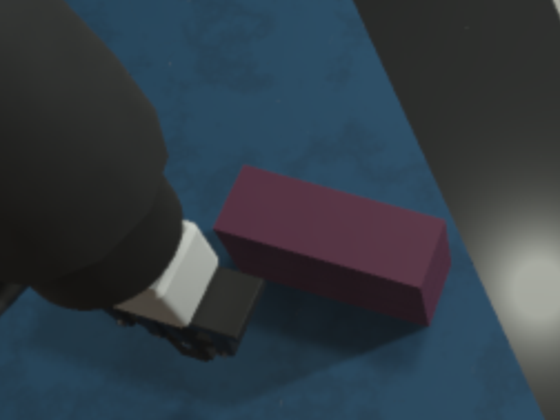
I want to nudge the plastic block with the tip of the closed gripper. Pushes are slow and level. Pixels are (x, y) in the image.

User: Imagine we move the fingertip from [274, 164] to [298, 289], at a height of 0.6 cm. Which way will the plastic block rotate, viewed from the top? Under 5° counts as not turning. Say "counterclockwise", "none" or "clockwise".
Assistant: counterclockwise
